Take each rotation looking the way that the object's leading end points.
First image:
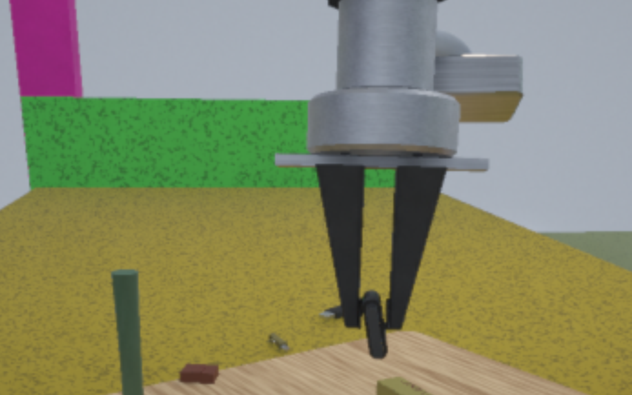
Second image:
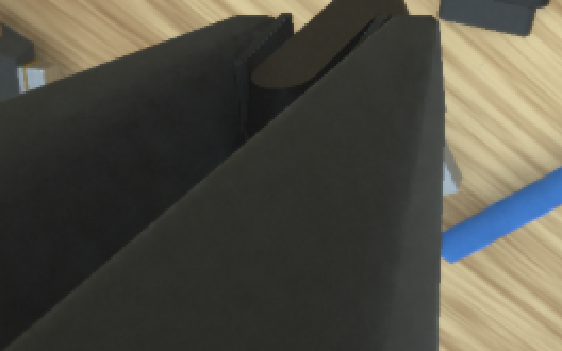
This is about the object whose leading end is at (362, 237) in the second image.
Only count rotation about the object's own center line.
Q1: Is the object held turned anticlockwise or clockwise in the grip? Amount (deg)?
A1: Clockwise, 11.2 degrees
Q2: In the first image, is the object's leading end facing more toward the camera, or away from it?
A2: Toward
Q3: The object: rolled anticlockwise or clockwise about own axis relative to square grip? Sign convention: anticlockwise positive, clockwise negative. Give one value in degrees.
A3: -11.2
